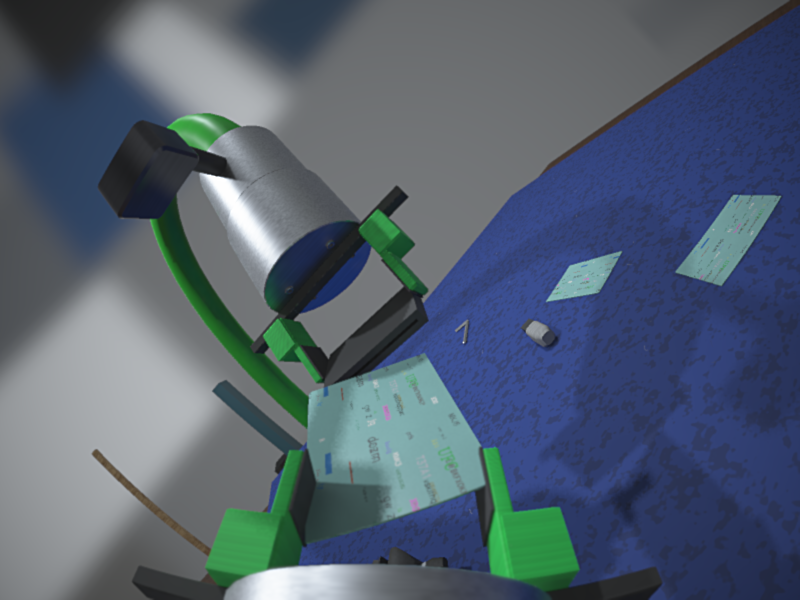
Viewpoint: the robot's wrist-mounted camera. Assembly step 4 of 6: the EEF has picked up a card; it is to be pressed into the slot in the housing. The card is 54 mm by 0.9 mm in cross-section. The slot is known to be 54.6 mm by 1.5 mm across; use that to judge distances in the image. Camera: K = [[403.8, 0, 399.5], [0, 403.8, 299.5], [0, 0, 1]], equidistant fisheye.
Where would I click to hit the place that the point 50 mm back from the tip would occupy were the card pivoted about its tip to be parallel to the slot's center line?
(366, 450)
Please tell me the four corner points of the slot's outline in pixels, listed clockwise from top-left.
(333, 391), (414, 319), (417, 322), (335, 393)
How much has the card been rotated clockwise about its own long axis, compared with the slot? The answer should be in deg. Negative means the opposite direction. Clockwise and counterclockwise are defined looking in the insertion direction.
27
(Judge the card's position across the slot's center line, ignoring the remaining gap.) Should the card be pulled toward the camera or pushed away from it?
pulled
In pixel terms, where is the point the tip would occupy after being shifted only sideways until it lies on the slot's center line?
(373, 368)
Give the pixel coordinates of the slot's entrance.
(373, 358)
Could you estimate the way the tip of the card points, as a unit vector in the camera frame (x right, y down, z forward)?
[-0.18, -0.27, 0.95]
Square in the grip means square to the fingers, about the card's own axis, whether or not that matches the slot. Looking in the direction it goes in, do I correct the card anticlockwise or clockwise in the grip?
clockwise
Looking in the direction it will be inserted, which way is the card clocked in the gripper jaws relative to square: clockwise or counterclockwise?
Counterclockwise
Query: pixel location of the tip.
(366, 374)
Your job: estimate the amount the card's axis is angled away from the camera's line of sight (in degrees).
27°
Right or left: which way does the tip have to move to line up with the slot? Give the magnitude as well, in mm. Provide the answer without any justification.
right, 2.9 mm
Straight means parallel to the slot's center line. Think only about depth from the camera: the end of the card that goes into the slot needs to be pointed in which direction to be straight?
Toward the camera
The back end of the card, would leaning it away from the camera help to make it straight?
Yes
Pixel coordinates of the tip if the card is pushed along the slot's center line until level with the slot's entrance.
(367, 364)
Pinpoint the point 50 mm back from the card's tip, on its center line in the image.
(382, 439)
